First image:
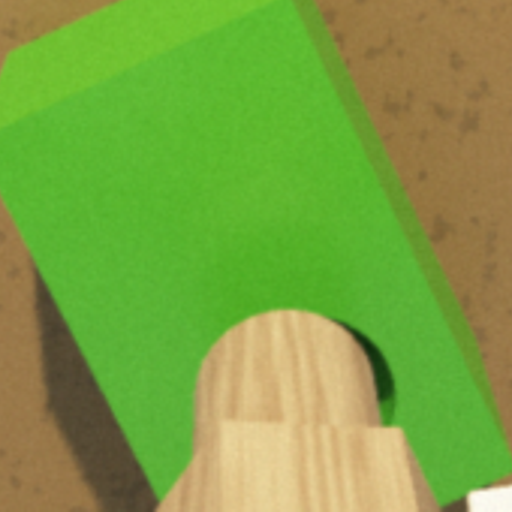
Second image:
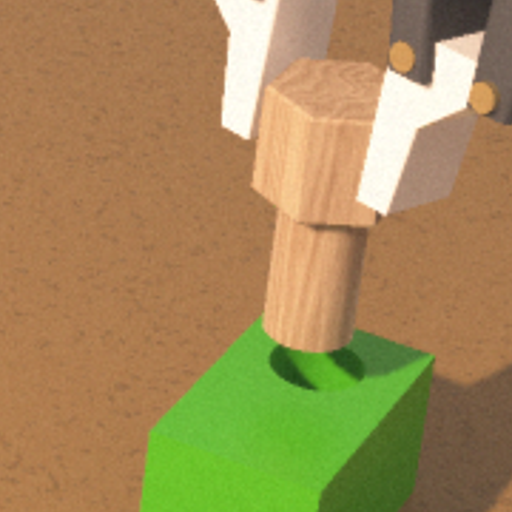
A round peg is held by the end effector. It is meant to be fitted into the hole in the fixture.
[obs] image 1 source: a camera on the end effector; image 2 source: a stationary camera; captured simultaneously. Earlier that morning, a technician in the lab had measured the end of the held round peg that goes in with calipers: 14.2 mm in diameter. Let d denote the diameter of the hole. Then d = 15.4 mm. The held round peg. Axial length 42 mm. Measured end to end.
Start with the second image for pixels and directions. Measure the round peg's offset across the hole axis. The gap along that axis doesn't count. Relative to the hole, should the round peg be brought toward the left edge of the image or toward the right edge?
It should be brought toward the right edge.
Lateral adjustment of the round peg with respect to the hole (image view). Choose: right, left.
Right
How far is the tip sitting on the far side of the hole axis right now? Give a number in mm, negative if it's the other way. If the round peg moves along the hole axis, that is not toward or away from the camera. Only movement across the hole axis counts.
-5
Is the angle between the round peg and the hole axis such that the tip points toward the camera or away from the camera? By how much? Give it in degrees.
0°
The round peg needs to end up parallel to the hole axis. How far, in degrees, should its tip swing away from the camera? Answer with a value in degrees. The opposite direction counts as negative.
0
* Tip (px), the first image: (285, 395)
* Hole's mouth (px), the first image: (305, 402)
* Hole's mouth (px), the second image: (317, 364)
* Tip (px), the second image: (307, 327)
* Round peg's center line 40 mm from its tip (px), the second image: (340, 99)
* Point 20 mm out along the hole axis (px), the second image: (333, 254)
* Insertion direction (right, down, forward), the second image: [-0.10, 0.92, 0.38]
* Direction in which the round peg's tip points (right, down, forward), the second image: [-0.10, 0.92, 0.38]
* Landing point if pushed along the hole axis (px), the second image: (300, 379)
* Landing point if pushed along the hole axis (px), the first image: (281, 342)
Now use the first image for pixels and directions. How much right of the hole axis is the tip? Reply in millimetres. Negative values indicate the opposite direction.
-2
